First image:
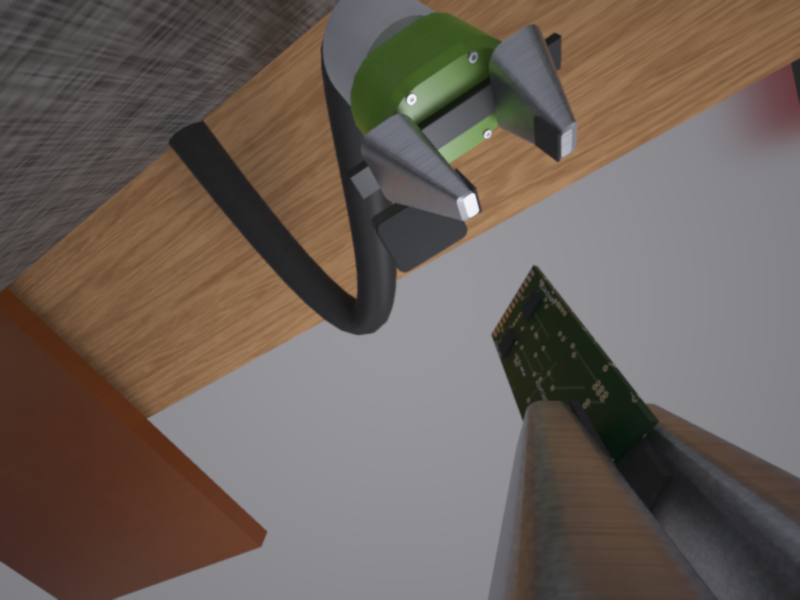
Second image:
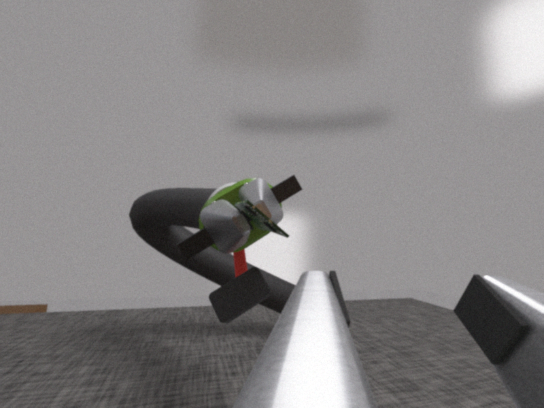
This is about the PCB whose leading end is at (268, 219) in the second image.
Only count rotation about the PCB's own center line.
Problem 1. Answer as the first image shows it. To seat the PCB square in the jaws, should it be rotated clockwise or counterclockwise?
counterclockwise
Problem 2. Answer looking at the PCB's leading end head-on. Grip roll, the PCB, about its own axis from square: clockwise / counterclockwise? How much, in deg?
counterclockwise, 19 degrees
